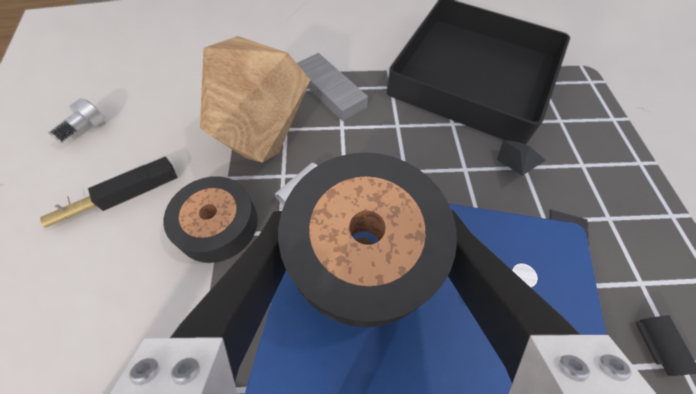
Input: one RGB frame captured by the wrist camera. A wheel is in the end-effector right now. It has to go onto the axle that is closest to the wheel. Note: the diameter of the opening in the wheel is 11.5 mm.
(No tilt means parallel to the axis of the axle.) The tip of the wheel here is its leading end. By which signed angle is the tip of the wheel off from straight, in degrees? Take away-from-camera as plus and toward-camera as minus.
+5°
